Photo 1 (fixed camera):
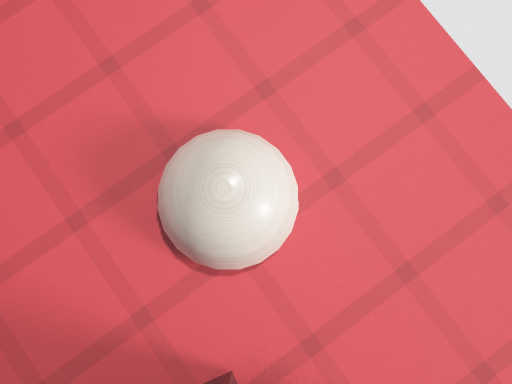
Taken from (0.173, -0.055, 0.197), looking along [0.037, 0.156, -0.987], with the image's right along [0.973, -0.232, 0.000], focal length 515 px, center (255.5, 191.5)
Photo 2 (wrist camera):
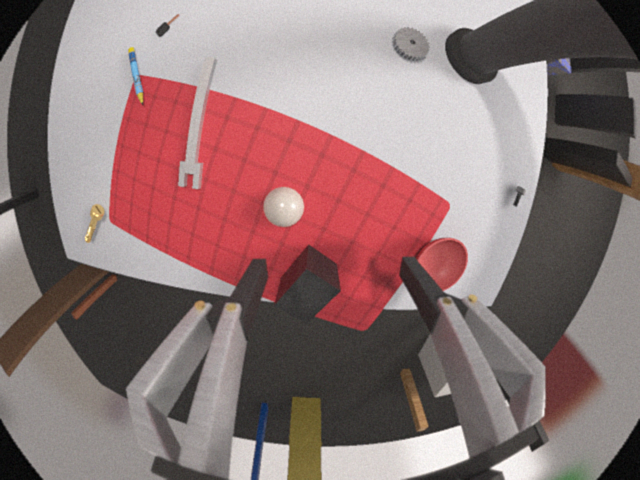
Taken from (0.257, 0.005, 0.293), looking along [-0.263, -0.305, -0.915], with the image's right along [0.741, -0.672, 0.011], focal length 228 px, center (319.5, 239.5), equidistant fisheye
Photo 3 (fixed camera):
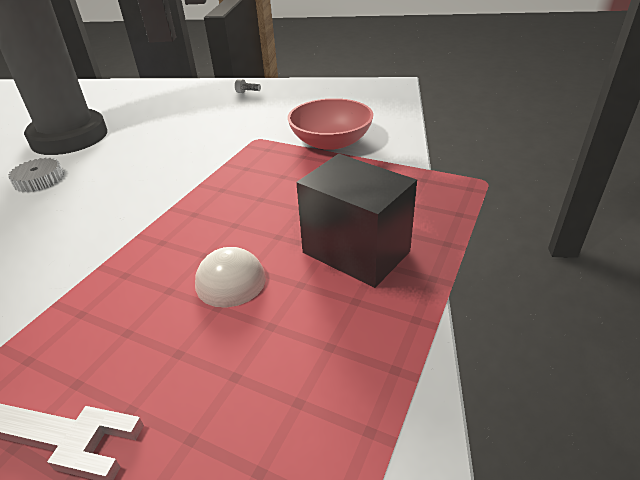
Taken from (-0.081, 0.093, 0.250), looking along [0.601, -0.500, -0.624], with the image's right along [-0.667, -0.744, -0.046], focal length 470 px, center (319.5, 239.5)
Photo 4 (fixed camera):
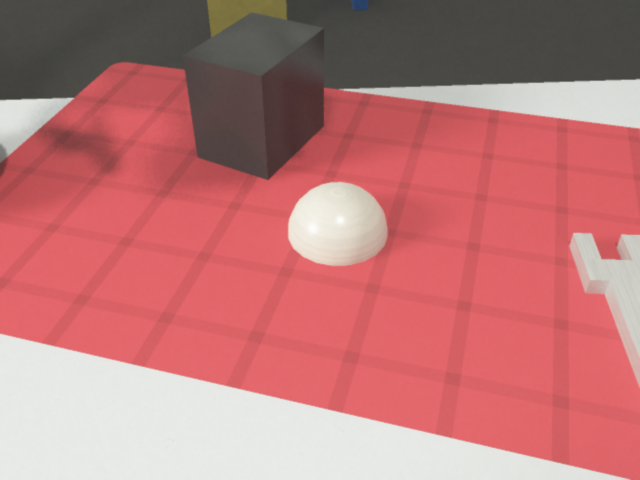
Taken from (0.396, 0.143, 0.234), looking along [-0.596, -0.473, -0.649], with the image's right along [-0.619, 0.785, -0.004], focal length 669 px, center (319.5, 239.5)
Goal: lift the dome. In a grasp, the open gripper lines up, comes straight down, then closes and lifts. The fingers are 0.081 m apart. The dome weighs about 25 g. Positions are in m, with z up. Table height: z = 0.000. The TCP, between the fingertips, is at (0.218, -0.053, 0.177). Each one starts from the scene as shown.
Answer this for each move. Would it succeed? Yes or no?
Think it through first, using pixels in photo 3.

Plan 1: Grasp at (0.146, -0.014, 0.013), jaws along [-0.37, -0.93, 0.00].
Open fingertips: (178, 307) and (288, 276)
Their height above the table: 0.013 m
Way in: clear.
The fingers overlap it by 0.007 m from their tips.
They meet a corner or a slope.
That's too steep for friction to hold.
Answer: No

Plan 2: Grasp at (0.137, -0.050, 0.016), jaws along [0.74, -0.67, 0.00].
Open fingertips: (277, 311) and (285, 237)
Their height above the table: 0.016 m
Way in: clear.
Between the pads: nothing. They close 0.013 m to the side of it.
Answer: No
